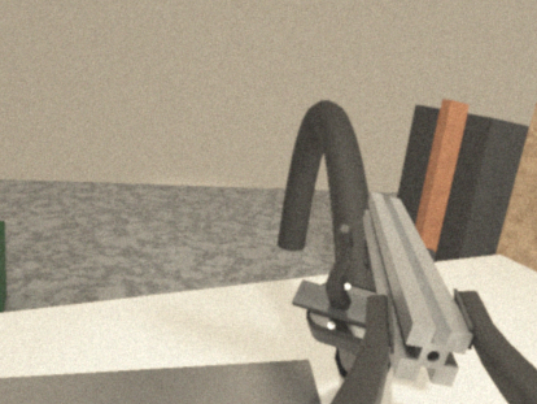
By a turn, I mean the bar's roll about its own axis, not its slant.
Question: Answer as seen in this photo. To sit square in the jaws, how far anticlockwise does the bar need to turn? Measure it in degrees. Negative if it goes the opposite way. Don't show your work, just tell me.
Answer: 19
